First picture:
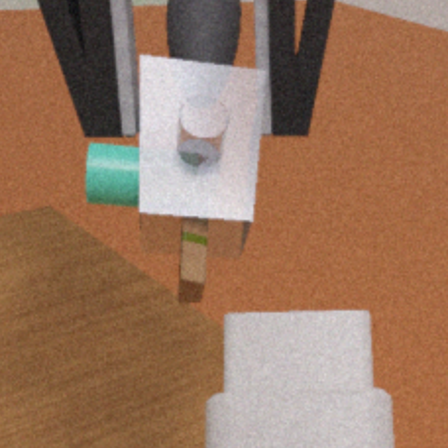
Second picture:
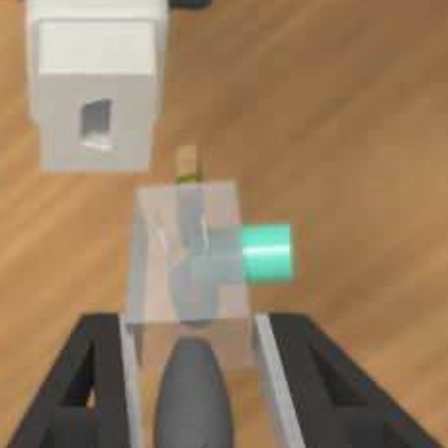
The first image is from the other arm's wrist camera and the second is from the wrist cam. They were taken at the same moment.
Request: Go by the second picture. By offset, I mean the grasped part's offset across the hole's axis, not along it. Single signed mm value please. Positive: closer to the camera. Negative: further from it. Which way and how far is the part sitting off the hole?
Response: -1.2

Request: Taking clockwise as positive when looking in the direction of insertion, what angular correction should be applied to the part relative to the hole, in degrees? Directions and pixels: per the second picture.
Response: 10°

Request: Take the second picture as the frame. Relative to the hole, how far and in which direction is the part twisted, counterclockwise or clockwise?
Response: It's twisted 10° counterclockwise.

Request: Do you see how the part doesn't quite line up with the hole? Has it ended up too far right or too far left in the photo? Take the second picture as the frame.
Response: It's ended up too far right.

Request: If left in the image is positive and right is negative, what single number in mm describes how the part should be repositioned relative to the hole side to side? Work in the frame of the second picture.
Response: +10.4 mm

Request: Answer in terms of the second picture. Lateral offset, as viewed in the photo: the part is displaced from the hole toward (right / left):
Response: Right

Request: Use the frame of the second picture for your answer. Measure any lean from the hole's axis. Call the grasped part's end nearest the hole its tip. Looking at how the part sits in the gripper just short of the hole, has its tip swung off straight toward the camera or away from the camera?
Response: Its tip has swung 3° toward the camera.
